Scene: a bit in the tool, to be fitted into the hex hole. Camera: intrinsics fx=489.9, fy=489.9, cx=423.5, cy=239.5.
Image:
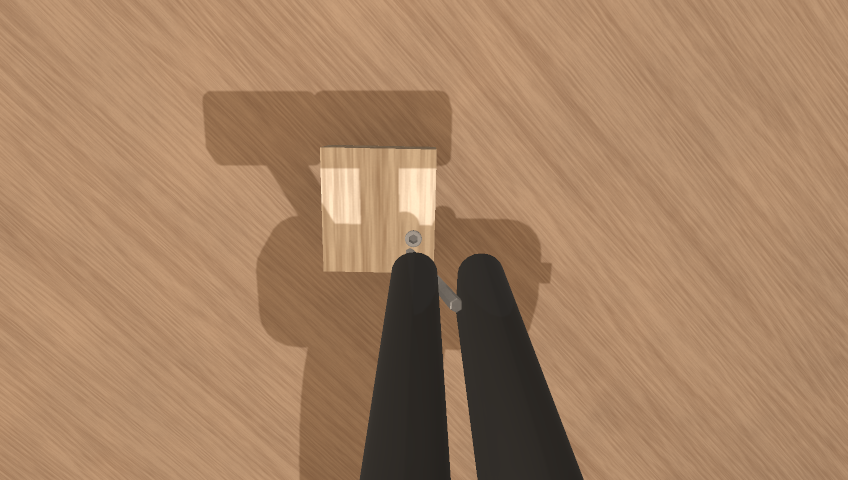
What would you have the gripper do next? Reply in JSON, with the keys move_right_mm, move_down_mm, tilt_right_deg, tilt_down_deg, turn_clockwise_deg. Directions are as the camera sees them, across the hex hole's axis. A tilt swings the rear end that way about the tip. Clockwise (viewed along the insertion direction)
{"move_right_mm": 1.0, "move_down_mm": -0.7, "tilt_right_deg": -10, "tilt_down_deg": 5, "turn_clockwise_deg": 0}

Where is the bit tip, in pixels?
(409, 252)

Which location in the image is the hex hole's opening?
(413, 239)

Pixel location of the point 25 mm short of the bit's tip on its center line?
(421, 265)

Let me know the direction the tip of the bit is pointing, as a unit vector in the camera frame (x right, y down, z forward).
[-0.17, -0.14, 0.97]

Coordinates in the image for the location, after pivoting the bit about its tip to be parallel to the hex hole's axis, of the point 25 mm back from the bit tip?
(407, 272)

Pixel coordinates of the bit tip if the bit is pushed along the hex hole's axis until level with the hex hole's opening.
(410, 241)
